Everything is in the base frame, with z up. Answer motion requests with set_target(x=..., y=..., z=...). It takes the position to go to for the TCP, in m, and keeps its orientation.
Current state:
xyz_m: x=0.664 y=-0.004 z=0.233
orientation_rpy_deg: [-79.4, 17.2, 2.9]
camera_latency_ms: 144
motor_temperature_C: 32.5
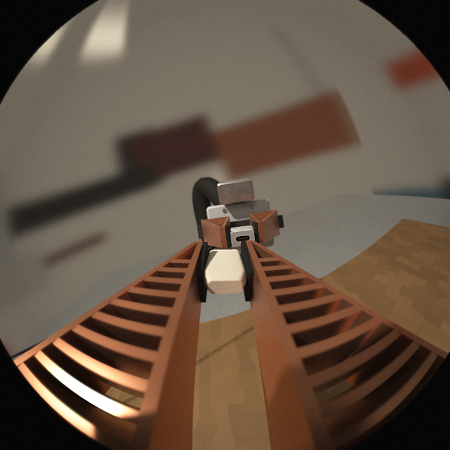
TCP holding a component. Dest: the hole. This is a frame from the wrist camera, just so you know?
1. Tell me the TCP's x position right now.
0.664
